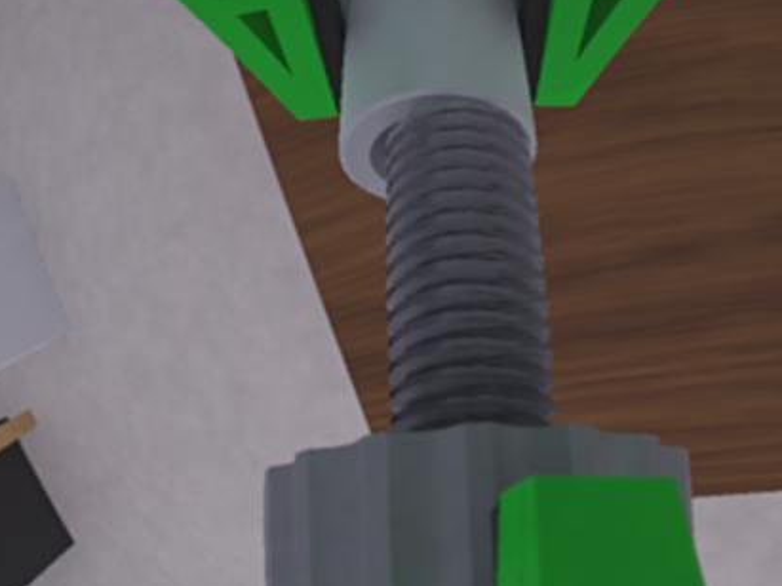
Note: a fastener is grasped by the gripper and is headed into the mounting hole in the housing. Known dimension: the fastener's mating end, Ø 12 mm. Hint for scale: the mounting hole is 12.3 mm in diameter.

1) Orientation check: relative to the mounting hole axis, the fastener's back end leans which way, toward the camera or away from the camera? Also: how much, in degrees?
0.0°

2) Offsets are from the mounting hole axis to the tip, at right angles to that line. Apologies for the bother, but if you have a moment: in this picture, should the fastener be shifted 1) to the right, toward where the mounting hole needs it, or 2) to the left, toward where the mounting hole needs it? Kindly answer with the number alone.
2

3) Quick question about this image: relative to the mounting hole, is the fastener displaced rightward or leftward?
It's displaced rightward.

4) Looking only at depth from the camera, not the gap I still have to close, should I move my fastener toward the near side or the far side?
Toward the far side.

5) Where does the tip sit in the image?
(457, 143)

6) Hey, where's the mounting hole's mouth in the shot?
(438, 156)

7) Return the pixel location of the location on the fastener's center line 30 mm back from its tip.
(477, 497)

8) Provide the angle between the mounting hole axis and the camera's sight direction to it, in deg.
50.9°

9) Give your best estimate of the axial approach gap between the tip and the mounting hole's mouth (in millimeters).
2 mm

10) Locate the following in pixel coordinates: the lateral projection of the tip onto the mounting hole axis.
(439, 173)

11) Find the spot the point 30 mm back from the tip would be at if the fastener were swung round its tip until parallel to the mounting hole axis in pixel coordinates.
(477, 497)
